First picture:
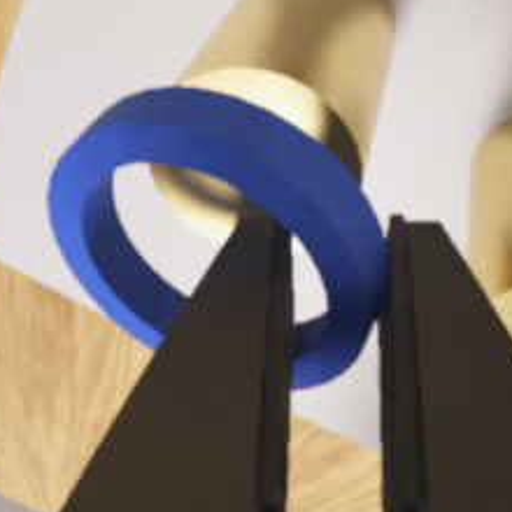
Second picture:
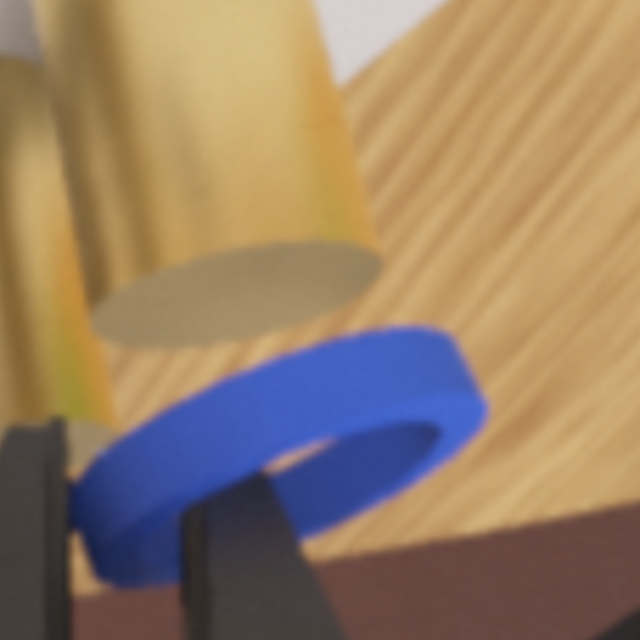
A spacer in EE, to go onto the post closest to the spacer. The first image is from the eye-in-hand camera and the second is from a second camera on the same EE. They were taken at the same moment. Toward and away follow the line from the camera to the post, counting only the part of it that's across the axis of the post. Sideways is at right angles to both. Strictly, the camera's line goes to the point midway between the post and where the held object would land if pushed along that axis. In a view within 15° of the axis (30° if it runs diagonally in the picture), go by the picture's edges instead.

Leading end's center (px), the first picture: (225,232)
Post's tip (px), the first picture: (251,168)
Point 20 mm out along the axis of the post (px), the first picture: (184,325)
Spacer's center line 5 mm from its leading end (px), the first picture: (197,274)
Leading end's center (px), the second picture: (263,430)
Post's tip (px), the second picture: (237,299)
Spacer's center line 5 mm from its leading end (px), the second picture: (292,496)
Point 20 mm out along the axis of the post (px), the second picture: (298,583)
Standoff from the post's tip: 9.4 mm
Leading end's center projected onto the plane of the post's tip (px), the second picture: (235,299)
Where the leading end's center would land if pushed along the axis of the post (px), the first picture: (253,169)
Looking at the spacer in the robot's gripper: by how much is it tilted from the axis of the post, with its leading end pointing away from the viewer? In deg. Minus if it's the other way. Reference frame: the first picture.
-8
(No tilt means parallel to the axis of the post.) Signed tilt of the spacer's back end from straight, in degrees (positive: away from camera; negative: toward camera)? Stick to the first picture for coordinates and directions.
+8°
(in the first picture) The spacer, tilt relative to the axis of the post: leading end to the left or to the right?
Right
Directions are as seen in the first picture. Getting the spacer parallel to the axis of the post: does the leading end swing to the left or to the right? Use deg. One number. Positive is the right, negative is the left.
-8
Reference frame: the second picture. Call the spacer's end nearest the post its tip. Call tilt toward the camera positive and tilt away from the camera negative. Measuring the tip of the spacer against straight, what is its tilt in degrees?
-3°
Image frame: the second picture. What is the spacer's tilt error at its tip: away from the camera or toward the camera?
The tip is off by 3° away from the camera.
